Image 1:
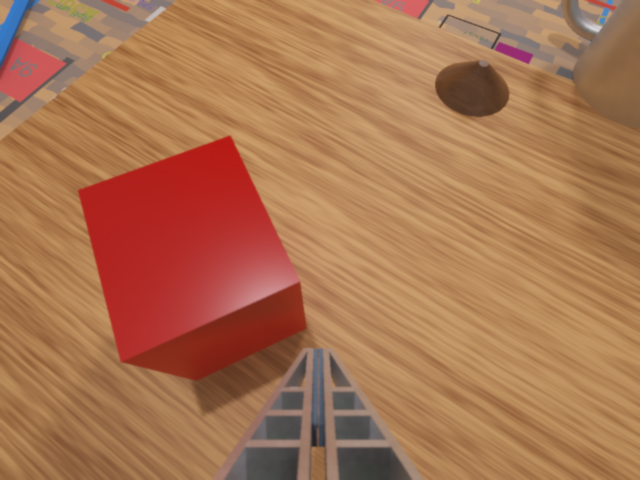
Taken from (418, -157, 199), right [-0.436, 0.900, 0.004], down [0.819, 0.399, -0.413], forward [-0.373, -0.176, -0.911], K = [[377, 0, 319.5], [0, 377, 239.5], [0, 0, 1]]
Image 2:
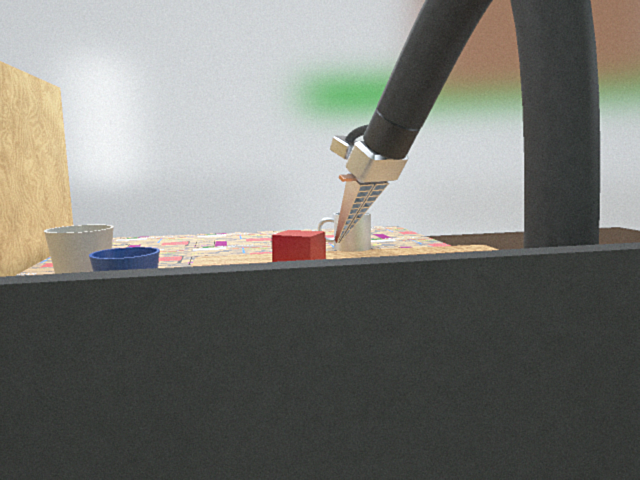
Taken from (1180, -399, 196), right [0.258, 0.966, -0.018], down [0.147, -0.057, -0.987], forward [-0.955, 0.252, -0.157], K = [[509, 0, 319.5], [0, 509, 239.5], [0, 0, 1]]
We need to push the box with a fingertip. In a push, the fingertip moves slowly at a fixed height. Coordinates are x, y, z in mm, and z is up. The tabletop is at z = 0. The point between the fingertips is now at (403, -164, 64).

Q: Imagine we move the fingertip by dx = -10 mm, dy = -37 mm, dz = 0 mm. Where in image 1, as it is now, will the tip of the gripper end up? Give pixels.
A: (240, 286)

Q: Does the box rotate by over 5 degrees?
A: No.
